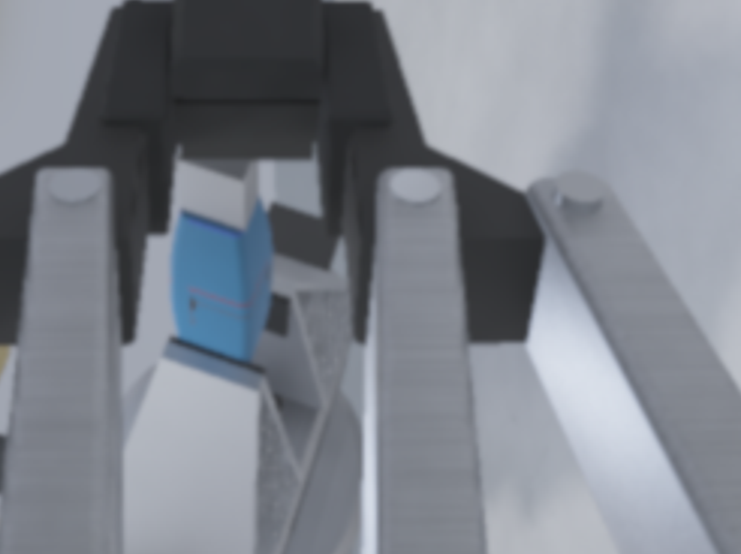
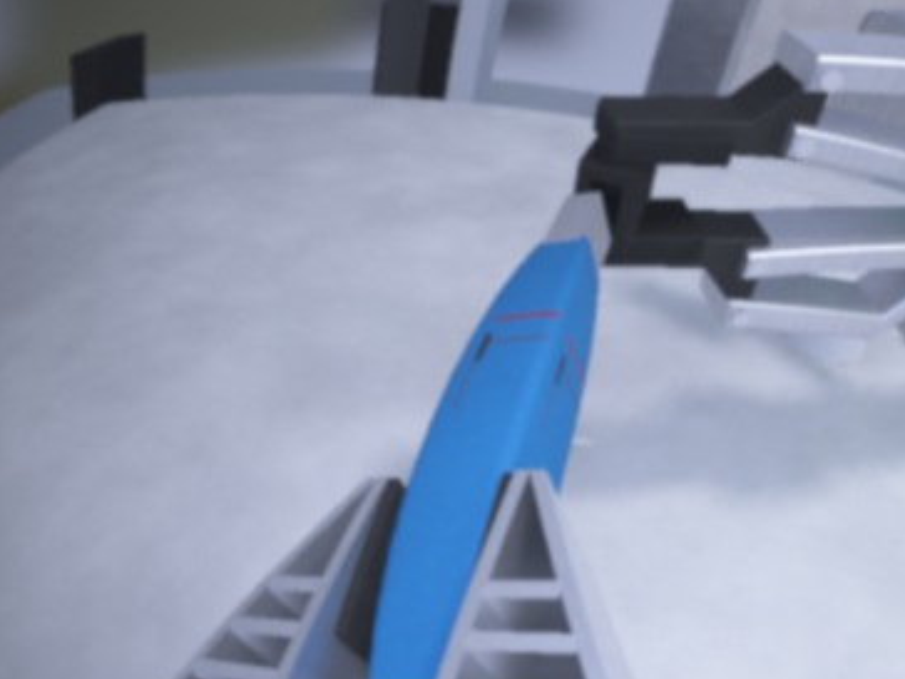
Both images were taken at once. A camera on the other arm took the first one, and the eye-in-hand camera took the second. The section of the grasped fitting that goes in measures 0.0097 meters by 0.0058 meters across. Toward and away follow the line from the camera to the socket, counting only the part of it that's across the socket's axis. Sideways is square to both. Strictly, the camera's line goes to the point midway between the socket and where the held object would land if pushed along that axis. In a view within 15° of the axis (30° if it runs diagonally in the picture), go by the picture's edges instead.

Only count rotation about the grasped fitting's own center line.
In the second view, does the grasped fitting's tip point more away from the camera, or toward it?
away

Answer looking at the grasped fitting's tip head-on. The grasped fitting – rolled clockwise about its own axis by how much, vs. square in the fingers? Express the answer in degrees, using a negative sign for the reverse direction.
0
